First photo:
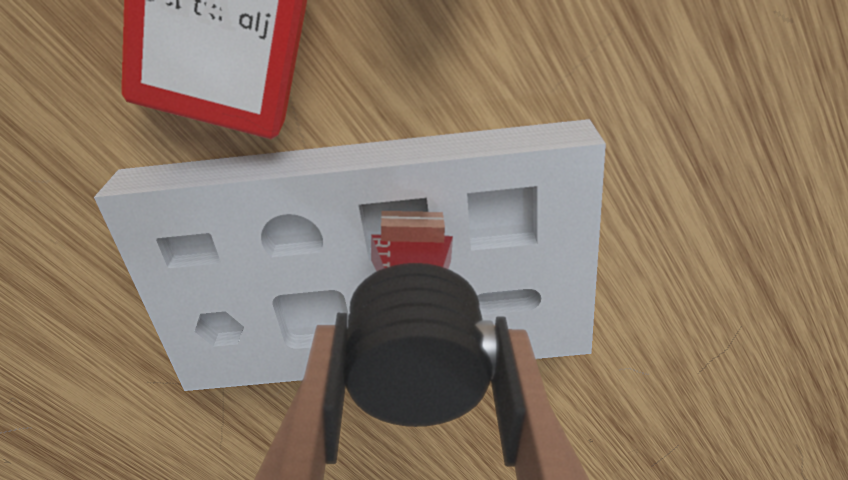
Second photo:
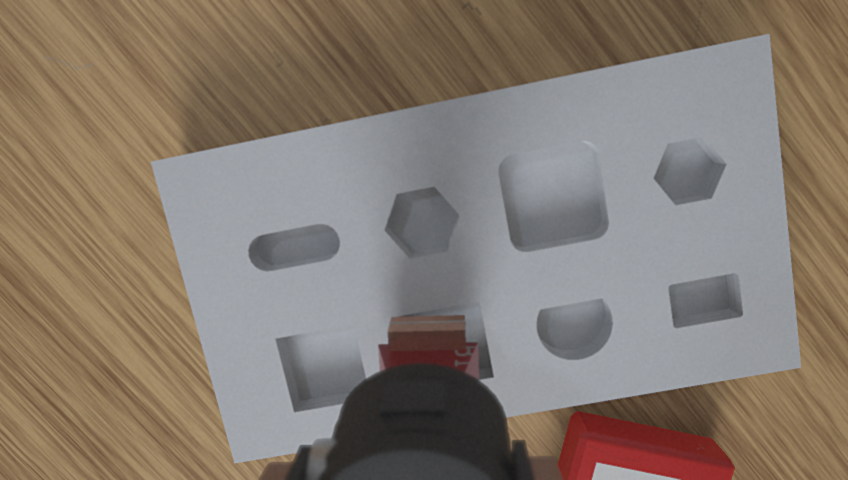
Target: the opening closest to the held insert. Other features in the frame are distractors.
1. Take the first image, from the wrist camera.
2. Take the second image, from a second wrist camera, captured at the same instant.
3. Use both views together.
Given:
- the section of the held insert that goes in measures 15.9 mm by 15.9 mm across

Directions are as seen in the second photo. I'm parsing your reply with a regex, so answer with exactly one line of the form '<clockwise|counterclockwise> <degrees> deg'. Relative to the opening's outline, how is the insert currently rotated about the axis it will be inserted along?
clockwise 9 deg
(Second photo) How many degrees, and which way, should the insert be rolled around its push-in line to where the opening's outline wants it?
9° counterclockwise.
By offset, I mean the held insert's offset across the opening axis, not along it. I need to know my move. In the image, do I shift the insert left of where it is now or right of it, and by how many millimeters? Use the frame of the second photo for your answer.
Right of it, 3.9 mm
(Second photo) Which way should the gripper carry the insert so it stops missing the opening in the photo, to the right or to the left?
It should carry it to the right.
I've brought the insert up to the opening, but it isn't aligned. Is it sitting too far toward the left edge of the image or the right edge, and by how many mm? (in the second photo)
The left edge, 3.9 mm
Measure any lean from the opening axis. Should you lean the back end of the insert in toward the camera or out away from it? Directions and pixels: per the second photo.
toward
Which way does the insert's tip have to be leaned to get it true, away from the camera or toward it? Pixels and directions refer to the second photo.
Away
